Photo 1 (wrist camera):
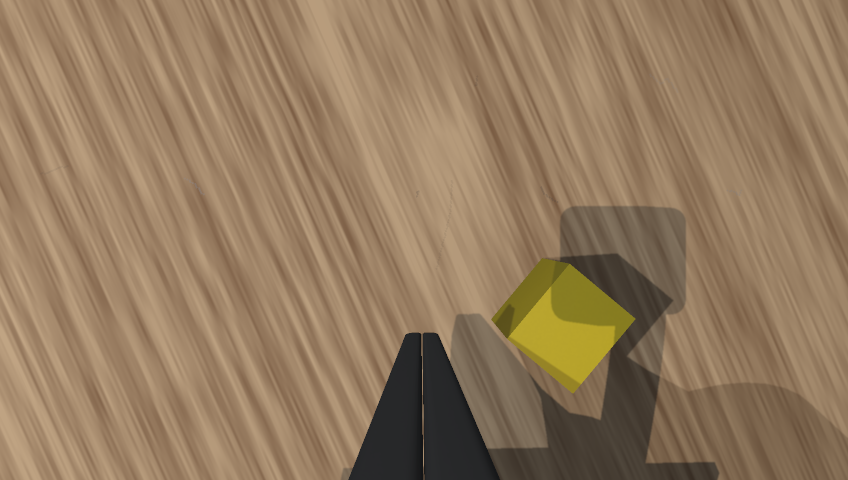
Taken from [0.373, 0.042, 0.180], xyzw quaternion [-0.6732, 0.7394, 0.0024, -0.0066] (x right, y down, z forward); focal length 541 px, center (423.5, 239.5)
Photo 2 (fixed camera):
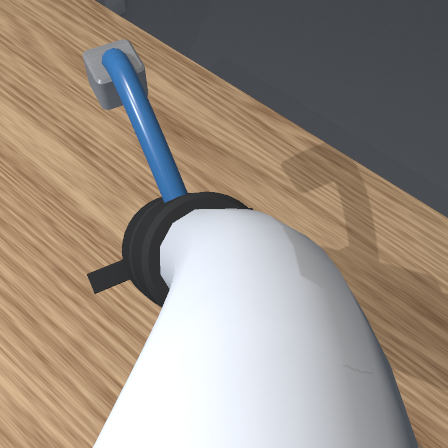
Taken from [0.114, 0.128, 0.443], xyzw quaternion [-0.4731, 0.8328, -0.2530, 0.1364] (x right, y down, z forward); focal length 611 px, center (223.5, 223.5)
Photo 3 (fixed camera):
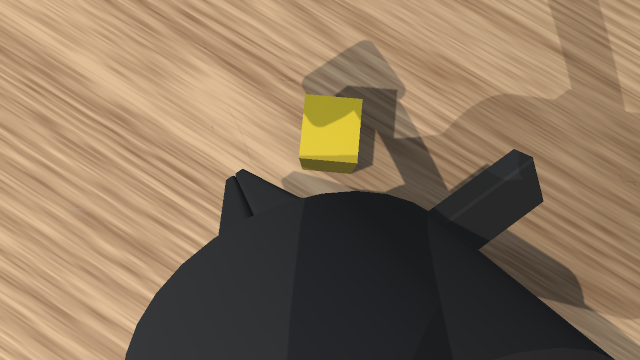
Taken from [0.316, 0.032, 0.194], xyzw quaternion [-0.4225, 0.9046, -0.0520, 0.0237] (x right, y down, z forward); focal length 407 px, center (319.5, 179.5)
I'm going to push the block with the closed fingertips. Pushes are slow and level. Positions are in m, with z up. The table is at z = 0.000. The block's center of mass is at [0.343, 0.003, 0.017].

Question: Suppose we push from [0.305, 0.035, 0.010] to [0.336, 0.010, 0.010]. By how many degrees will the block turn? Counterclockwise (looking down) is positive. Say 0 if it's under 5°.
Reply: 0
